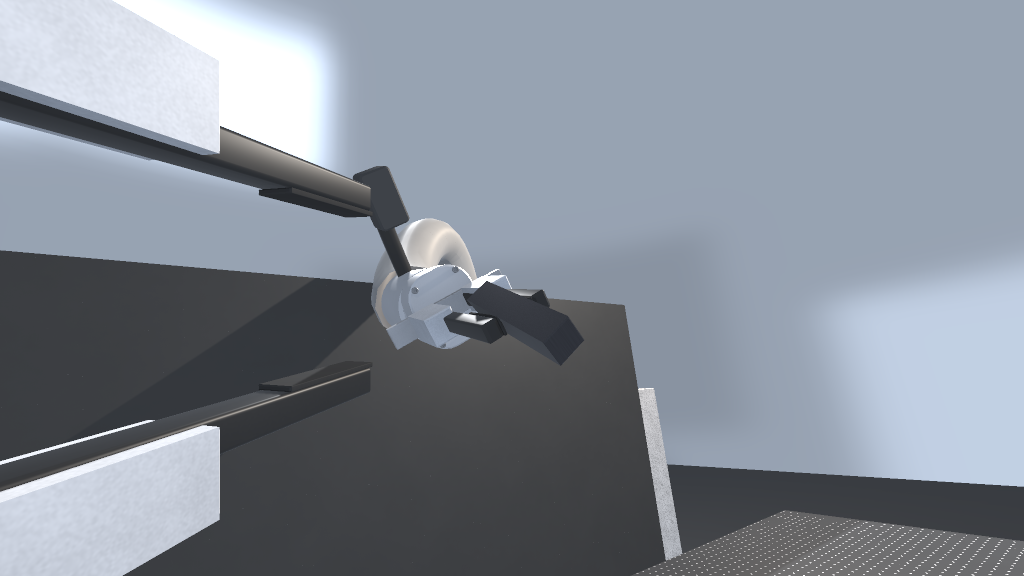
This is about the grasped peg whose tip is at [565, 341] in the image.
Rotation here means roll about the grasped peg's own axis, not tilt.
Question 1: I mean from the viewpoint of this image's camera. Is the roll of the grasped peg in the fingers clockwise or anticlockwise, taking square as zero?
Anticlockwise
